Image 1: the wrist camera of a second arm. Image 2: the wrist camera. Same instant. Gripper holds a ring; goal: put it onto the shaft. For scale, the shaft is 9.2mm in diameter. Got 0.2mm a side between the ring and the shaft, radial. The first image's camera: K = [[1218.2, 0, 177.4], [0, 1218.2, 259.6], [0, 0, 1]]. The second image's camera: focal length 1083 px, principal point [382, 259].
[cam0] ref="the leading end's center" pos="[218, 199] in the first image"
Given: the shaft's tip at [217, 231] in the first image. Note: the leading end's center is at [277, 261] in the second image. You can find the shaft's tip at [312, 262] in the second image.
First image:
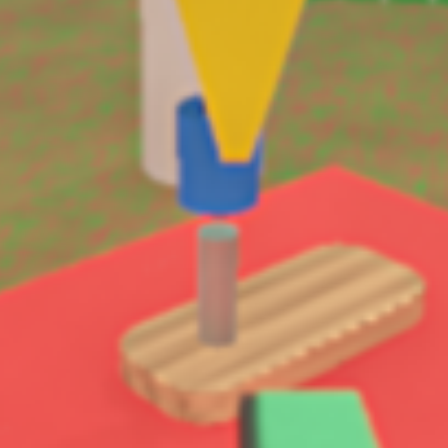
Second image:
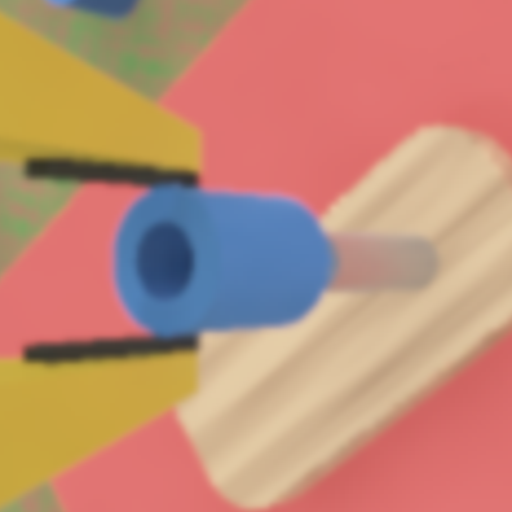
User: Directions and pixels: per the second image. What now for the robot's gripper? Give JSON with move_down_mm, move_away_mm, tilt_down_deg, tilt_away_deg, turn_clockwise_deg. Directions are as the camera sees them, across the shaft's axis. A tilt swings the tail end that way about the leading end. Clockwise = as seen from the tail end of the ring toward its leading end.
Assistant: {"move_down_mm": 0.1, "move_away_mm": -0.1, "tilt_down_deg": 0, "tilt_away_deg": 0, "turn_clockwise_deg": 0}
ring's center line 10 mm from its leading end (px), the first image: [218, 157]
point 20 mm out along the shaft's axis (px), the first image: [218, 147]
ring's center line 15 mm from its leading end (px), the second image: [201, 261]
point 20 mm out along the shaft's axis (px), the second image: [217, 262]
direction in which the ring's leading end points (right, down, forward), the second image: [0.55, 0.00, 0.84]
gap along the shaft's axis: 8 mm
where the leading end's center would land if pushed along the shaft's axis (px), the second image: [312, 261]
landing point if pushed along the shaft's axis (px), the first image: [218, 231]
